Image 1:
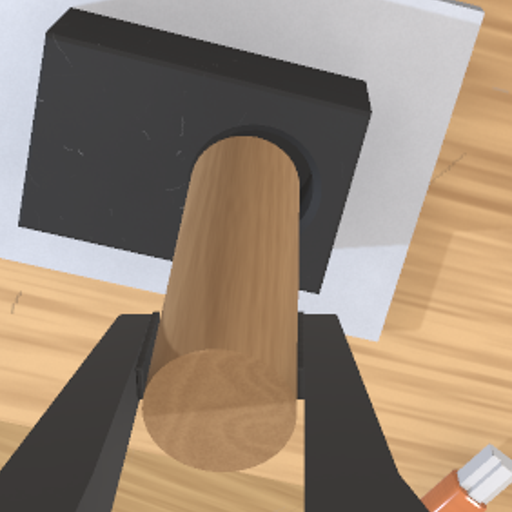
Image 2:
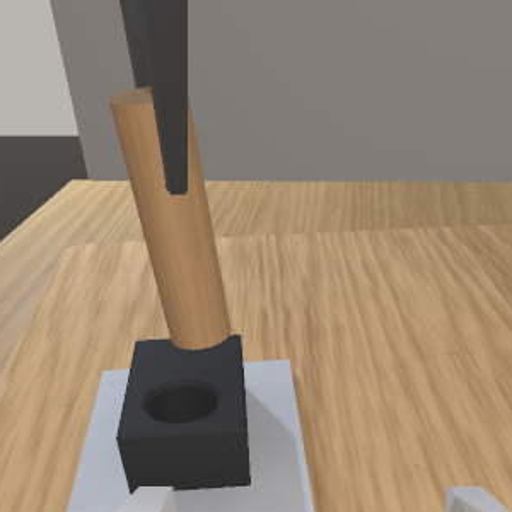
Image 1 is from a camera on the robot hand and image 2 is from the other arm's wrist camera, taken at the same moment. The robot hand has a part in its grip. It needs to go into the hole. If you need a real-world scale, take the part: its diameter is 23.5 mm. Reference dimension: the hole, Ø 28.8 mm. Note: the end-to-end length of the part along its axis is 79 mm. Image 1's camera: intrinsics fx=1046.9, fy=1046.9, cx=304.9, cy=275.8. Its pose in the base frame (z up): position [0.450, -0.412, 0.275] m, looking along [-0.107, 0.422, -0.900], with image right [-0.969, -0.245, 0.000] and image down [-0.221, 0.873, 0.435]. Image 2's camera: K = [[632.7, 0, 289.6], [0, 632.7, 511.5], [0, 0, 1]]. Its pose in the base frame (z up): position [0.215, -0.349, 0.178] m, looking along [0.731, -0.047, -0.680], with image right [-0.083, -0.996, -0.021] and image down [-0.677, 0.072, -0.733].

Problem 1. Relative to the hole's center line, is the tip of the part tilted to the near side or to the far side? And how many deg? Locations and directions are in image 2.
far side, 1°

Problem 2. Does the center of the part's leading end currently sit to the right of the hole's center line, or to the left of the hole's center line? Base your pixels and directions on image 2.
right

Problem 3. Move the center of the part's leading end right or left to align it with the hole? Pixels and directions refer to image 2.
left

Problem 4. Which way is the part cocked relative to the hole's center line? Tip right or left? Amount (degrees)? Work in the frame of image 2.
right, 5°

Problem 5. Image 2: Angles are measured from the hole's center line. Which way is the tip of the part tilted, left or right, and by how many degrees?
Right, 5 degrees

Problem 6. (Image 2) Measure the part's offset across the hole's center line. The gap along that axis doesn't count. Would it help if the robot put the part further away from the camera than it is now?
No

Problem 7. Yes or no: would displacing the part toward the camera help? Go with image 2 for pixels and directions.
Yes
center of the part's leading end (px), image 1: [245, 186]
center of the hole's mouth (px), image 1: [254, 189]
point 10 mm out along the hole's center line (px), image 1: [252, 204]
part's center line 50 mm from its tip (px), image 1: [231, 311]
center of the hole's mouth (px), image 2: [182, 400]
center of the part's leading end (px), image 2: [201, 333]
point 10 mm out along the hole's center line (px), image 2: [178, 378]
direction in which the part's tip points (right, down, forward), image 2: [0.10, 0.71, 0.70]
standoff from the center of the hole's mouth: 2.71 cm
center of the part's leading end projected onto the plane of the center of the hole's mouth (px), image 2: [208, 394]
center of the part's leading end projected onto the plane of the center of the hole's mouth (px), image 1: [251, 145]

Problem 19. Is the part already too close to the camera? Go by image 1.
Yes

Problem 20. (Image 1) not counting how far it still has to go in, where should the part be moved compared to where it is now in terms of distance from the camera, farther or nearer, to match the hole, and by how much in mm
farther, 11.0 mm
